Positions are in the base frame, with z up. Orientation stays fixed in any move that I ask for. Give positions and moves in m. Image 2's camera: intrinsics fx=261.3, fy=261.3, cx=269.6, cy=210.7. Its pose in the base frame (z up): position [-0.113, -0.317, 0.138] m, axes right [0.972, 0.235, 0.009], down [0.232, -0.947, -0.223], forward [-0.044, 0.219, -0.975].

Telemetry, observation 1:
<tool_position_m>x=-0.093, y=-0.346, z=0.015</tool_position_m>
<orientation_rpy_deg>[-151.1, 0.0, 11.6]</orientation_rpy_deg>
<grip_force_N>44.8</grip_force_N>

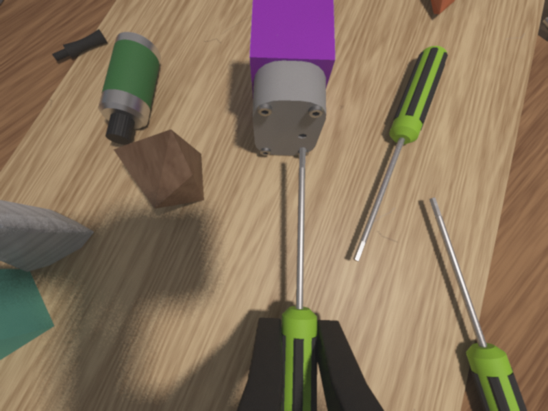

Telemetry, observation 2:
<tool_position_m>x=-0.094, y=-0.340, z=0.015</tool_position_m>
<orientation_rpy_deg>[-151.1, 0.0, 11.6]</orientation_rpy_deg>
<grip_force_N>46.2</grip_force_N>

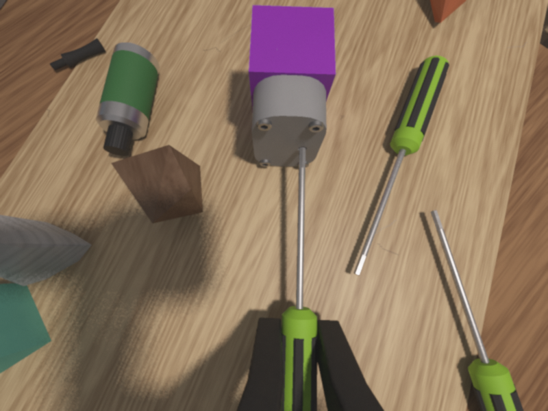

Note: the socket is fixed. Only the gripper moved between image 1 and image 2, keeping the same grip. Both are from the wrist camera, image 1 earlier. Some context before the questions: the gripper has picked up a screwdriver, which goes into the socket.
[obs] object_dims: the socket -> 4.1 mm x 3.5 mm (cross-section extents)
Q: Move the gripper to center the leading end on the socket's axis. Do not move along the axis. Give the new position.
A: x=-0.094, y=-0.340, z=0.013

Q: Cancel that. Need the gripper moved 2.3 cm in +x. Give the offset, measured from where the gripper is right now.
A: x=0.023, y=0.000, z=0.000

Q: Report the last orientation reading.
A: [-151.1, 0.0, 11.6]

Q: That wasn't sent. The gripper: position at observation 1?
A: x=-0.093, y=-0.346, z=0.015
